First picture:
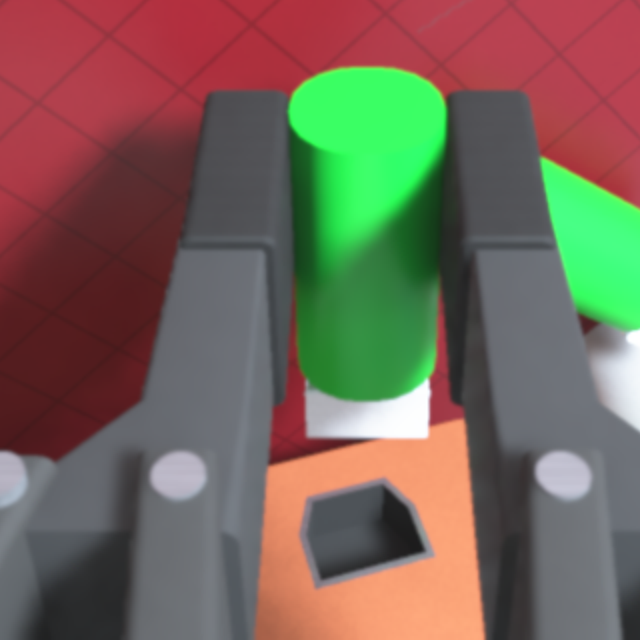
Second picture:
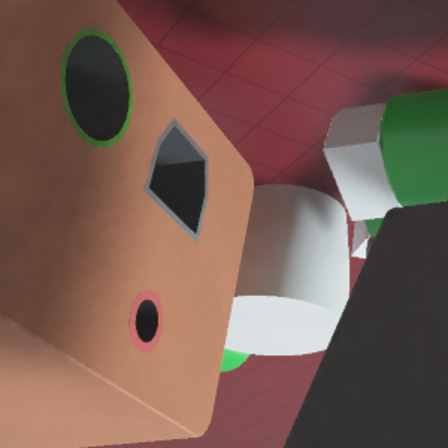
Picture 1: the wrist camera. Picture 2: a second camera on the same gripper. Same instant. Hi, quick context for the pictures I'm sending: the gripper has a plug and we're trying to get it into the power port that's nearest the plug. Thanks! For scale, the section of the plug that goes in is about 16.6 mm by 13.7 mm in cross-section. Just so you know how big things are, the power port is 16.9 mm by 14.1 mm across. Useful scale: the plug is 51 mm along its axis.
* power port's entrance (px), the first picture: (360, 528)
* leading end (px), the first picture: (366, 400)
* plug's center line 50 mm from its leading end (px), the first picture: (367, 115)
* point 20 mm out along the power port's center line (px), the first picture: (361, 445)
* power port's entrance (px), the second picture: (181, 176)
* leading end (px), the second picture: (344, 159)
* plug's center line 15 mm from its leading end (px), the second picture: (428, 148)
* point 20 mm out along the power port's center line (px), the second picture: (291, 164)
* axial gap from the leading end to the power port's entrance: 29.1 mm
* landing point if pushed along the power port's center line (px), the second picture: (184, 177)
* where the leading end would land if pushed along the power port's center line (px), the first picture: (365, 525)
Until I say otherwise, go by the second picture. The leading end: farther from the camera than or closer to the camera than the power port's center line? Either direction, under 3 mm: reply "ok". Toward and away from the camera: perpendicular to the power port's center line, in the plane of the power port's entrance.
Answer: ok
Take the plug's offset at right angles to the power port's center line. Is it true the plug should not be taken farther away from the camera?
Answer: Yes
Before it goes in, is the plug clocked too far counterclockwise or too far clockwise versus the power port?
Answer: clockwise
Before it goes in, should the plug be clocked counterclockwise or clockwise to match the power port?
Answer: counterclockwise
